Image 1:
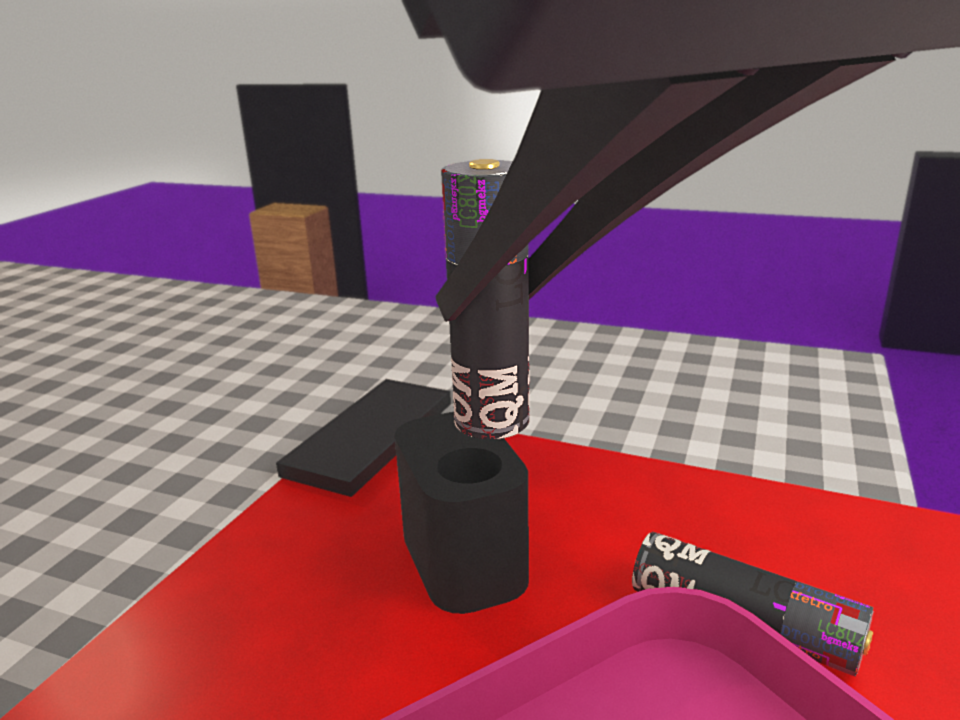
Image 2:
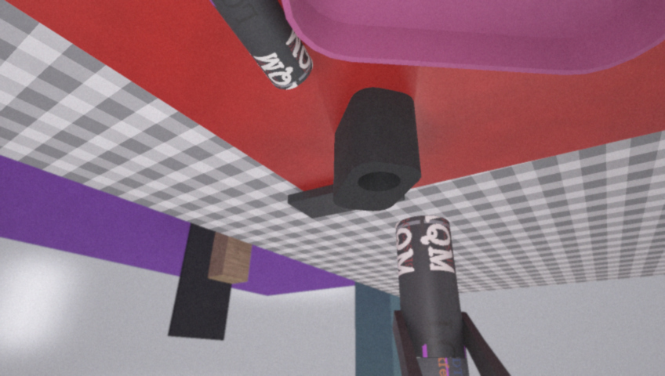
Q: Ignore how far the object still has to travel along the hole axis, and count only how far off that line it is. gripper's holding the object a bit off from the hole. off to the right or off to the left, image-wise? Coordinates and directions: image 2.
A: to the right
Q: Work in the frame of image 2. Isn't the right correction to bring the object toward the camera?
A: No
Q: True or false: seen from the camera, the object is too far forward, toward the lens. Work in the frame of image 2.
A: True
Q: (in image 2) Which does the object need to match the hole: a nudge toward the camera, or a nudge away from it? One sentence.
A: It needs a nudge away from the camera.
